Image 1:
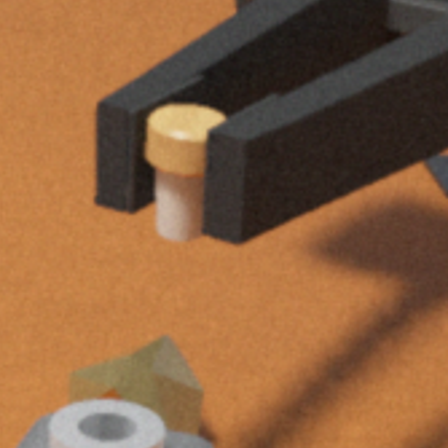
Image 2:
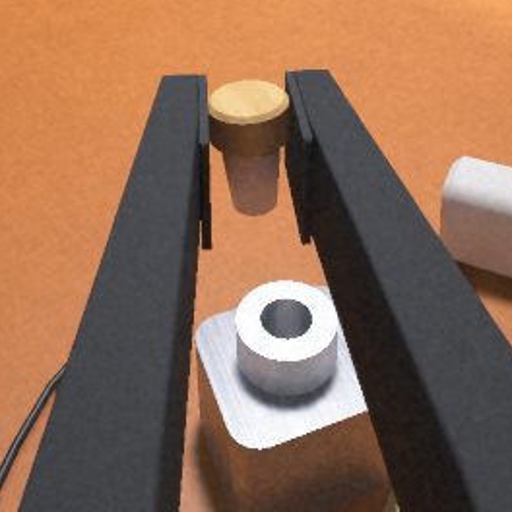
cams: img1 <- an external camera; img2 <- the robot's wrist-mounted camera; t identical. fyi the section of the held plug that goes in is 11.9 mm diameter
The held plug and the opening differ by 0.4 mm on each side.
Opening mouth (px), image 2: (286, 318)
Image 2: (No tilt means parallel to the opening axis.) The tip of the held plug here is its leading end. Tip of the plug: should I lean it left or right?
Left.
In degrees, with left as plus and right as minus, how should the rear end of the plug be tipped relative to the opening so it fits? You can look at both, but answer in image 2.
-2°
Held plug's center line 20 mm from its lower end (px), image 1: (188, 139)
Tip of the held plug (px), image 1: (179, 231)
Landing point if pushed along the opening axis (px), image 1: (168, 415)
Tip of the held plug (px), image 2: (255, 201)
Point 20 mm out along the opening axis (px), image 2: (284, 248)
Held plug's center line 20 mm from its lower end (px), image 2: (248, 116)
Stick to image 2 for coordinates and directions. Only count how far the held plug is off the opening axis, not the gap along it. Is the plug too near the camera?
Yes
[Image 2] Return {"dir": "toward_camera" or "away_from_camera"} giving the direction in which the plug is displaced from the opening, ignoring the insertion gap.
{"dir": "toward_camera"}
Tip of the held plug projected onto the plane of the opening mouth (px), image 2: (260, 364)
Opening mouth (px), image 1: (107, 426)
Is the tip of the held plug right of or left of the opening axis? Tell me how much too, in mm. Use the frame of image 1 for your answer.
Right, 13.0 mm
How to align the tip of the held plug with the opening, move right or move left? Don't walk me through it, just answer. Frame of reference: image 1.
Left
